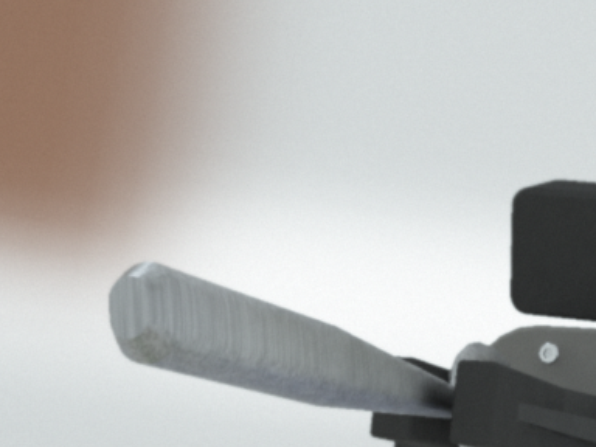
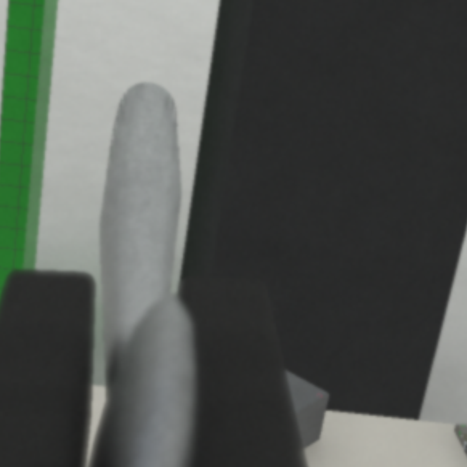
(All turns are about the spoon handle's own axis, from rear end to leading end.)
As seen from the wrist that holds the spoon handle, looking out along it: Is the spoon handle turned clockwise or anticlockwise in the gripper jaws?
clockwise
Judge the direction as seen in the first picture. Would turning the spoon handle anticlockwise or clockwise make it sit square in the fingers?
clockwise
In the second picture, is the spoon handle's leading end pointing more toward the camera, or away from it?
away
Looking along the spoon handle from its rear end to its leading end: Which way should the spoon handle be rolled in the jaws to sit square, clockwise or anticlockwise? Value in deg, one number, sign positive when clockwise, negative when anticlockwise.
-12
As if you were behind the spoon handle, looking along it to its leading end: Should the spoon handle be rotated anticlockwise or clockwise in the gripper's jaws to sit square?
anticlockwise
